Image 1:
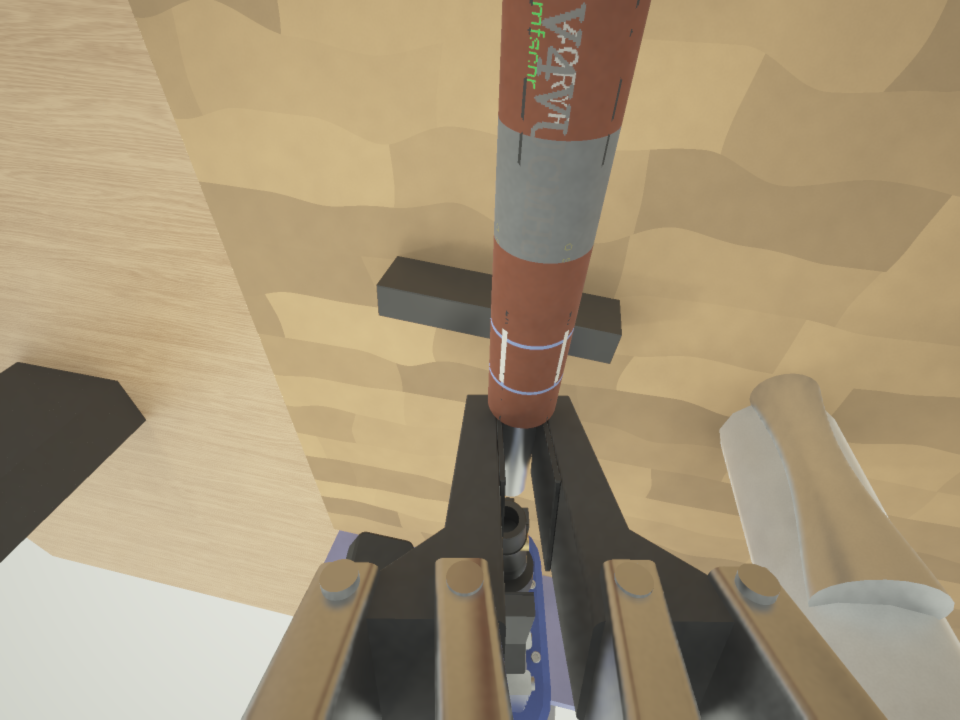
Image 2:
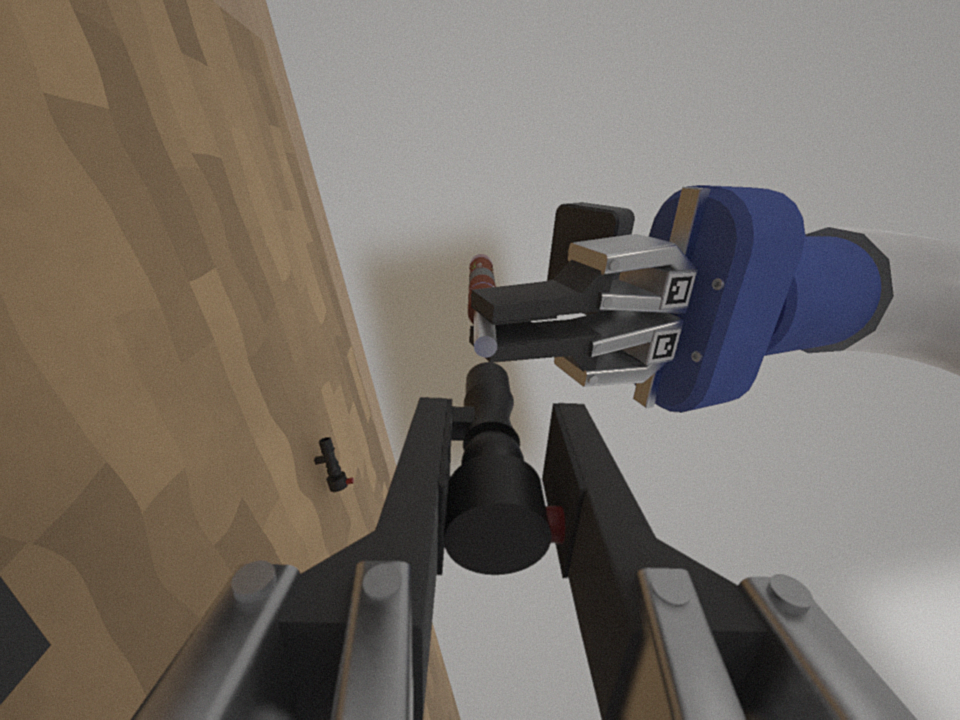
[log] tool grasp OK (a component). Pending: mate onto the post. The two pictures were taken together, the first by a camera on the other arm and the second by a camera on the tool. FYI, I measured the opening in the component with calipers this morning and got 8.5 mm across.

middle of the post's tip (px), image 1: (510, 482)
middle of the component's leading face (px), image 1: (505, 518)
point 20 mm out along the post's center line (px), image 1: (506, 512)
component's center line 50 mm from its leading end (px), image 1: (508, 569)
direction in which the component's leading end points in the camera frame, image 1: [-0.06, -0.67, -0.74]
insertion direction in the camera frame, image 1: [0.01, -0.67, -0.75]
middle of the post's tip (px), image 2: (485, 346)
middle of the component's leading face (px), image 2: (487, 380)
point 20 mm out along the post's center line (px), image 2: (486, 372)
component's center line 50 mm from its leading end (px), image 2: (496, 513)
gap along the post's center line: 25 mm
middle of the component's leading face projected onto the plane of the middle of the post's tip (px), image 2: (485, 346)
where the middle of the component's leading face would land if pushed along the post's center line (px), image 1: (510, 482)

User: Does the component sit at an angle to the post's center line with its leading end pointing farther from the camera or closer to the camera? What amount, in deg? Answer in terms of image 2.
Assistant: closer, 4 deg

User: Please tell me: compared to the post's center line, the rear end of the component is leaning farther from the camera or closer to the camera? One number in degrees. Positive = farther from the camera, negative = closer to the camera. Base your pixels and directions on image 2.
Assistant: 4
